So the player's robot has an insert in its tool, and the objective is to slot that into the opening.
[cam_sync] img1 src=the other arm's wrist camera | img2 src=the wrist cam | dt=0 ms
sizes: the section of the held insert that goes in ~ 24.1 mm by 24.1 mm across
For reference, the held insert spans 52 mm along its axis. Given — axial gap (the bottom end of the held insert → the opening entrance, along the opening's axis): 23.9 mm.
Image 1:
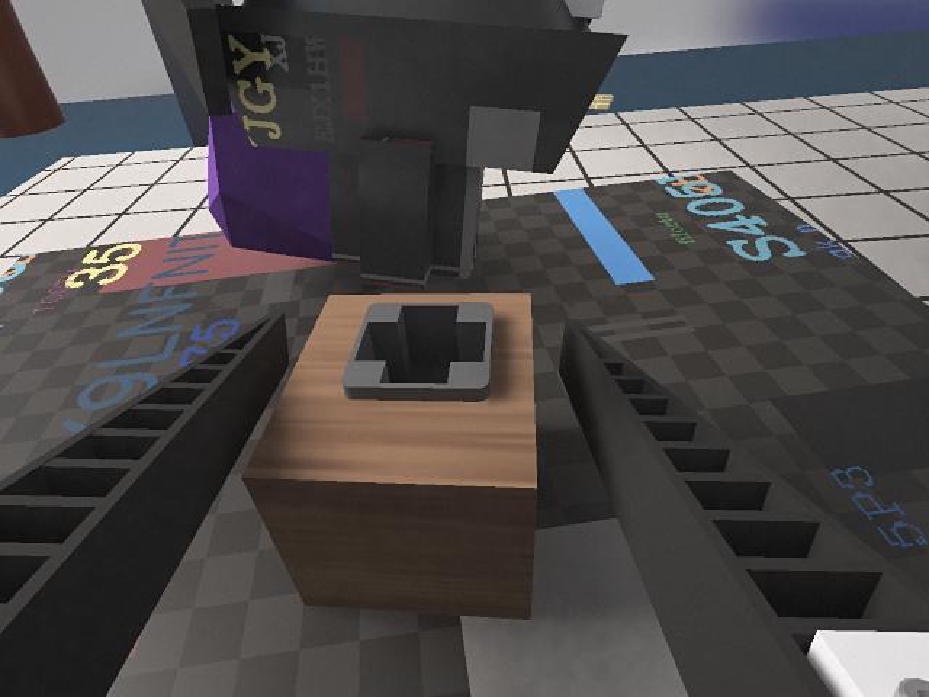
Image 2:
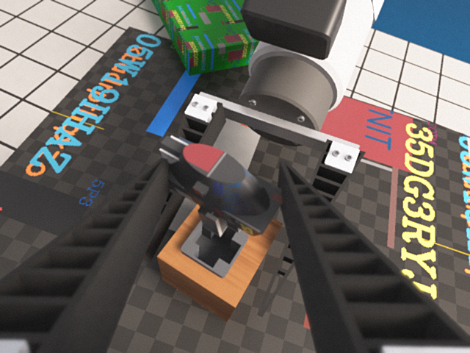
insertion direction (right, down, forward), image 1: [0.07, 0.77, 0.63]
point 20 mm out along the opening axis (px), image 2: (218, 228)
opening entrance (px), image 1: (422, 341)
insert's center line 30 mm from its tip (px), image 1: (411, 74)
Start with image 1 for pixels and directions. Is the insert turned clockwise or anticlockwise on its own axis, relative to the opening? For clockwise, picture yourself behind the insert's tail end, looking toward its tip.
clockwise
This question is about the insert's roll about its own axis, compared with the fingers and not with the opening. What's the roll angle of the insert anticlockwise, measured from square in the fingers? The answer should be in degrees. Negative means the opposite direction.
-31.8
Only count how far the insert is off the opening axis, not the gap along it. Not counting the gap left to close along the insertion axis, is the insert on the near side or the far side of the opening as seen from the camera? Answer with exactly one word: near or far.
near
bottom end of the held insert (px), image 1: (406, 260)
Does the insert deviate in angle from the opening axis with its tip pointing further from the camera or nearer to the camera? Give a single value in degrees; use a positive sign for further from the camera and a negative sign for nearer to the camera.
-6.5
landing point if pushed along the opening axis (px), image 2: (221, 232)
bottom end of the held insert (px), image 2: (224, 214)
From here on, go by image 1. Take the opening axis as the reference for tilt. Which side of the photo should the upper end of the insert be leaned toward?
The left.
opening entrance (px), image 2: (215, 242)
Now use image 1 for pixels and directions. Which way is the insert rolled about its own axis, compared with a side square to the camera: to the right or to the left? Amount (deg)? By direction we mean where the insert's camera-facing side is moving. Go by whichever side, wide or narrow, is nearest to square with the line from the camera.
left, 10.9 degrees
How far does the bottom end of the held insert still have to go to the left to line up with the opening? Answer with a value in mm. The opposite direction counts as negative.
-1
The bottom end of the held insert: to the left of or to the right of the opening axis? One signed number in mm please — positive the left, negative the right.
1
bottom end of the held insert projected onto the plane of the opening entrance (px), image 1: (420, 362)
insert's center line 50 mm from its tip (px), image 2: (214, 165)
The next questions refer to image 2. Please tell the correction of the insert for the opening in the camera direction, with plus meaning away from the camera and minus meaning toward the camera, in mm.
-7 mm
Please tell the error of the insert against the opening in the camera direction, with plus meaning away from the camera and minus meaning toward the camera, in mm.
+7 mm
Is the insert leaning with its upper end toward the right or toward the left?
Its upper end is leaning toward the left.
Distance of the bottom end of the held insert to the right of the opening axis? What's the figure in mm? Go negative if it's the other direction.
2
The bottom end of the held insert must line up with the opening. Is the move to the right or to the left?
left
